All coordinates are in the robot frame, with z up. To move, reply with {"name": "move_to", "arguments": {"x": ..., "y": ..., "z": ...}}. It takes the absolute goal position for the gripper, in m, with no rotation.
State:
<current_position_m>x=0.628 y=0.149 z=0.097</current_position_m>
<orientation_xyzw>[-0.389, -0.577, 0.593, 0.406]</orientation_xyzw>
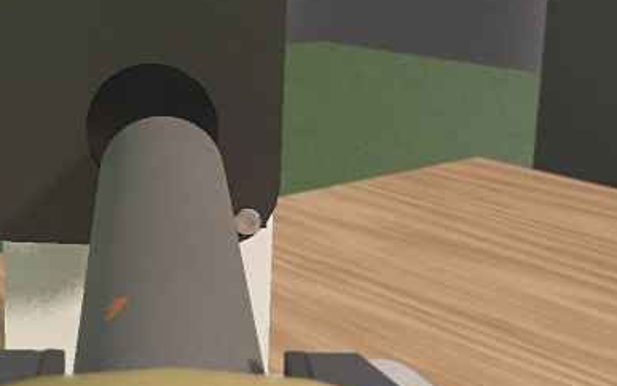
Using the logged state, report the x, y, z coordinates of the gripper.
x=0.628 y=0.149 z=0.097
